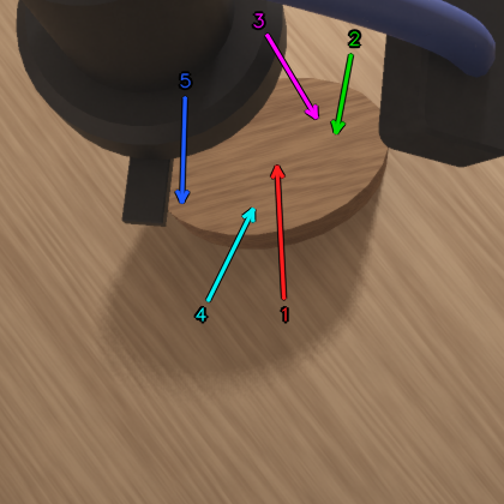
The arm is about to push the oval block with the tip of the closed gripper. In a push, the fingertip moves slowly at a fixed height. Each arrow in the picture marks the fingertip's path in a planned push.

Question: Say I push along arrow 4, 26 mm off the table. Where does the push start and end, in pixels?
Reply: From (208, 300) to (252, 210)

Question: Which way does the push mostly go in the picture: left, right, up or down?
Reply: up

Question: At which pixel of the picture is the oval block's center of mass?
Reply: (274, 165)

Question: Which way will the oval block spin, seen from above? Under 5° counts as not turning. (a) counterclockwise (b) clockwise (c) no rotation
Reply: c
